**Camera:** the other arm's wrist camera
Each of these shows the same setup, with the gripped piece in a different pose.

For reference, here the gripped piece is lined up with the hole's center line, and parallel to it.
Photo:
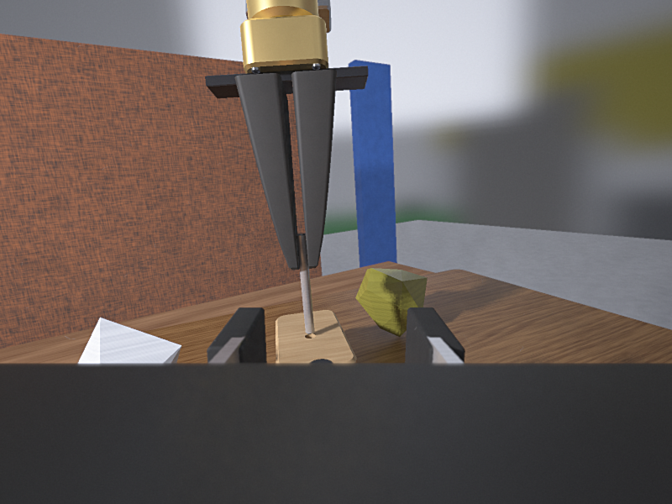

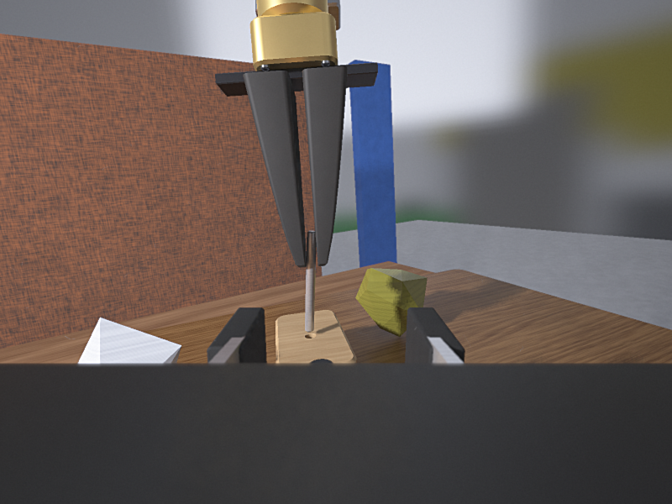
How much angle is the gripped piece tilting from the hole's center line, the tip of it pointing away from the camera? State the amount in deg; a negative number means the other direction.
1

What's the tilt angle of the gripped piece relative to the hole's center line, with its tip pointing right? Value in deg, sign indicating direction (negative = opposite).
-6

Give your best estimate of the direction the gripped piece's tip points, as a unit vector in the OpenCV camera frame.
[-0.04, 0.98, 0.20]

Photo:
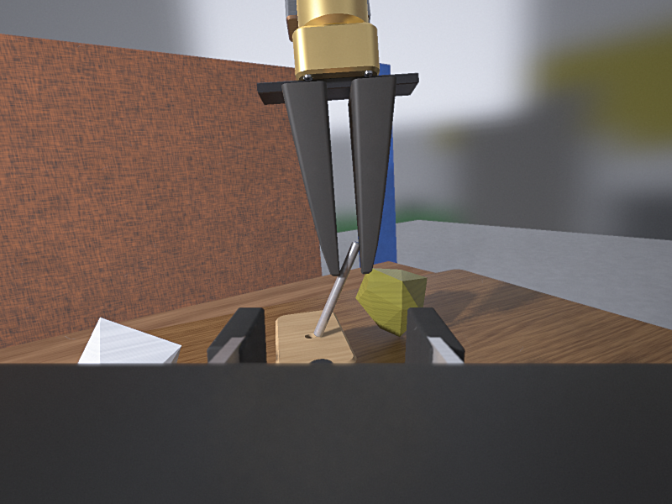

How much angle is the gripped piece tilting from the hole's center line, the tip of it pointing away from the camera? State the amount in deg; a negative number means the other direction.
0

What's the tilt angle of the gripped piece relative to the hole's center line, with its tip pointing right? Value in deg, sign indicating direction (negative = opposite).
-27

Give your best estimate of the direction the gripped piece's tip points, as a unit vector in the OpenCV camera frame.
[-0.38, 0.91, 0.14]

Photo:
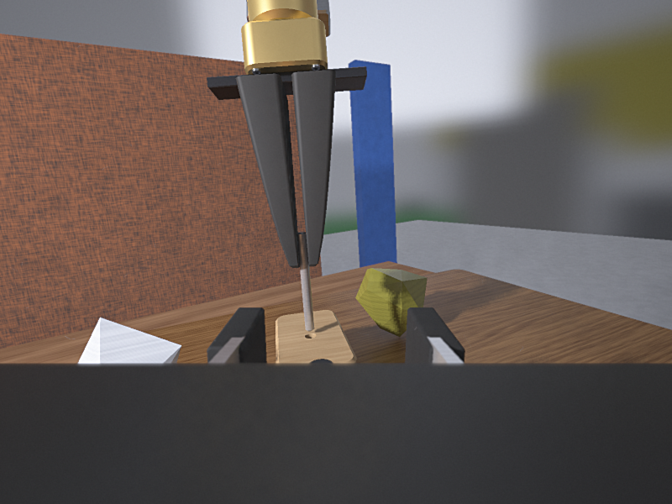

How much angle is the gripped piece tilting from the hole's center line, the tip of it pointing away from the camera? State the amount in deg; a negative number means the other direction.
2

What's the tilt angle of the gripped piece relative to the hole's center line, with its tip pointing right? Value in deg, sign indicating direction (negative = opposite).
0

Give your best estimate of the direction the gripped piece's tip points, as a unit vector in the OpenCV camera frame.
[0.06, 0.97, 0.23]

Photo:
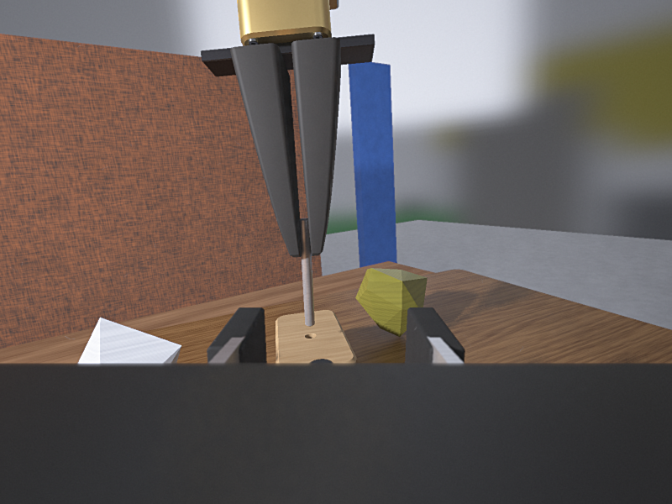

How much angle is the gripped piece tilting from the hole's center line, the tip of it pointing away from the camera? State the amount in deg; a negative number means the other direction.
1

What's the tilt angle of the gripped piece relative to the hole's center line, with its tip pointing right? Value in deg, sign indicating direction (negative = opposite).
-2

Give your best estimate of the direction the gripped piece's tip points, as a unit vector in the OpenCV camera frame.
[0.03, 0.98, 0.21]

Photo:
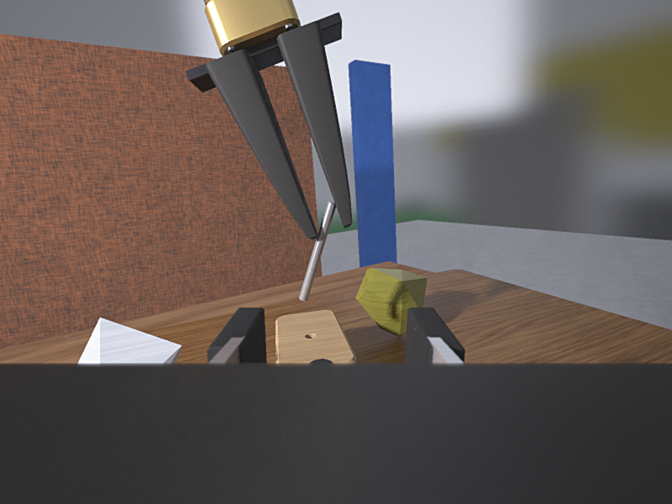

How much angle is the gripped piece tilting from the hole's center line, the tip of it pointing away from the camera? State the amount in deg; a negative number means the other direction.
-1

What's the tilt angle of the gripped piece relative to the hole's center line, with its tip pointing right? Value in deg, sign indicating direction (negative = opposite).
-21

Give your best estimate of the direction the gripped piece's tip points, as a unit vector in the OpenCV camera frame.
[-0.29, 0.95, 0.14]

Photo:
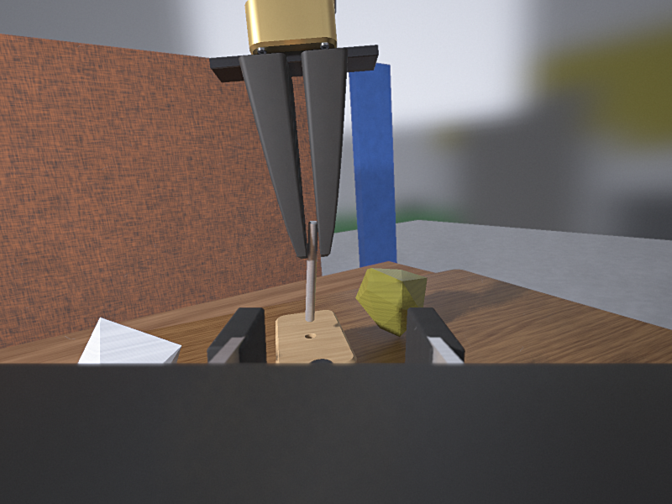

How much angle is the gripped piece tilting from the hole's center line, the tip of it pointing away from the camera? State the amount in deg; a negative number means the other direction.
7

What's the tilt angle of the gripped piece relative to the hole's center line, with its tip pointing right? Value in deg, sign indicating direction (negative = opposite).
-6

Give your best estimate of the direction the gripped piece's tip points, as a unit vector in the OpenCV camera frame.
[-0.06, 0.95, 0.30]

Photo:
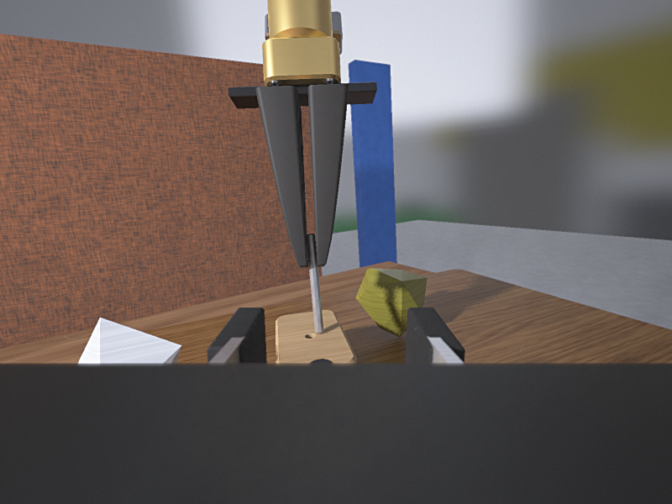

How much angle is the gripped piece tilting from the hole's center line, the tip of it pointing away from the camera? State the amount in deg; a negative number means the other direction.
-11

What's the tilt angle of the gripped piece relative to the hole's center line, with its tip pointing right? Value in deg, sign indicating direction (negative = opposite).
0

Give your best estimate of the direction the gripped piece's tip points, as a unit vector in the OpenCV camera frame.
[0.09, 1.00, 0.01]
